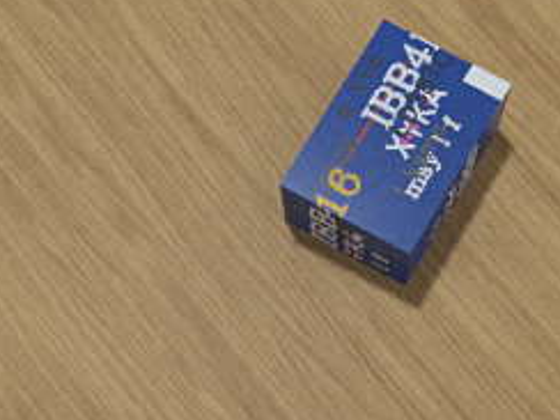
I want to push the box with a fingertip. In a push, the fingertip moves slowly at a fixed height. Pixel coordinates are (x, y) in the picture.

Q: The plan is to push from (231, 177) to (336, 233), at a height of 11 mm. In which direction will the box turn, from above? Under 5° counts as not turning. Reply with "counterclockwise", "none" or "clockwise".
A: counterclockwise
